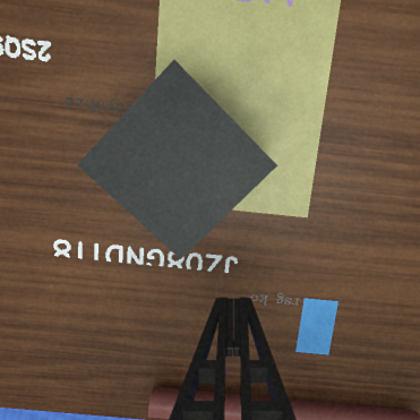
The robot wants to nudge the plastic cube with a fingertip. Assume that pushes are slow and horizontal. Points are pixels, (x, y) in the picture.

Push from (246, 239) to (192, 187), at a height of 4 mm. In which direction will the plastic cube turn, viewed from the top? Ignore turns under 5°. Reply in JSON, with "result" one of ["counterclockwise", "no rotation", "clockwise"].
{"result": "clockwise"}
